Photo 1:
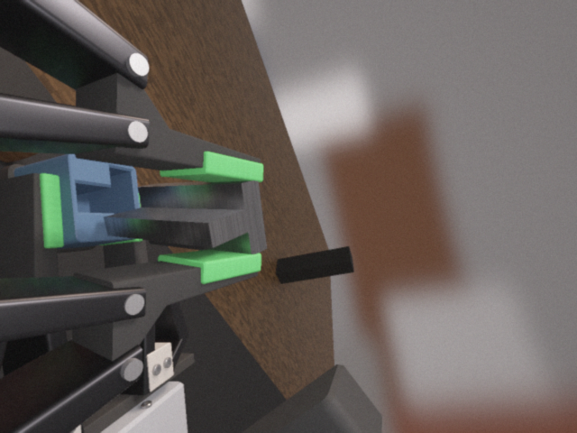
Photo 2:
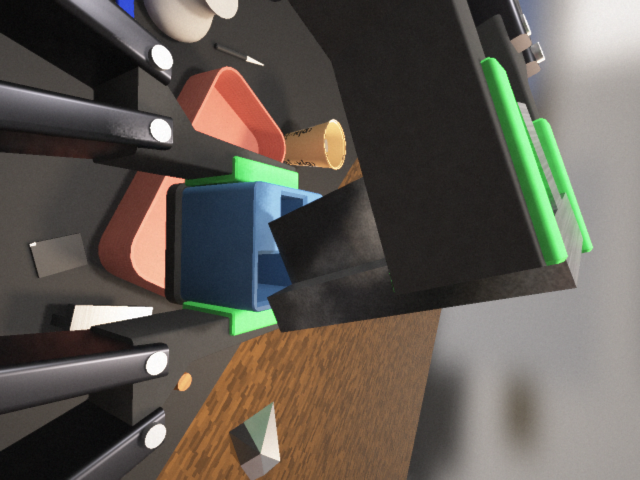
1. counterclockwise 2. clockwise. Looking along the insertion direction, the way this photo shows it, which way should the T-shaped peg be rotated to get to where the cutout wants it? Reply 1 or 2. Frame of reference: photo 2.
2
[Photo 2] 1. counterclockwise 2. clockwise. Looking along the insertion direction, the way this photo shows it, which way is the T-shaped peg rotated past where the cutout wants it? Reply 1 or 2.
1
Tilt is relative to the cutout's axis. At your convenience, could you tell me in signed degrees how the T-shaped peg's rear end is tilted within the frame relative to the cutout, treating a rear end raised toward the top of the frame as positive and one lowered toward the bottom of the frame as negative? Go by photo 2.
+15.8°
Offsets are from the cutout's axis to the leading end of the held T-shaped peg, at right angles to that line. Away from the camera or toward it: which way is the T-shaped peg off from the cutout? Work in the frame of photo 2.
toward
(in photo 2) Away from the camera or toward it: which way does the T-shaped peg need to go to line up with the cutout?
away
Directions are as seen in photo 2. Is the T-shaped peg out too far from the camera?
No
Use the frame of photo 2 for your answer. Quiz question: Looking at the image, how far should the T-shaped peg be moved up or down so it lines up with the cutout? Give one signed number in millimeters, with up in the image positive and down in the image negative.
+5 mm
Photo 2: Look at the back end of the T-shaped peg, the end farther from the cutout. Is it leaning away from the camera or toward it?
Toward it
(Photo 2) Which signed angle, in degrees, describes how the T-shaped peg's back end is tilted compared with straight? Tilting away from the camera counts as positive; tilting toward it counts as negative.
-11.8°
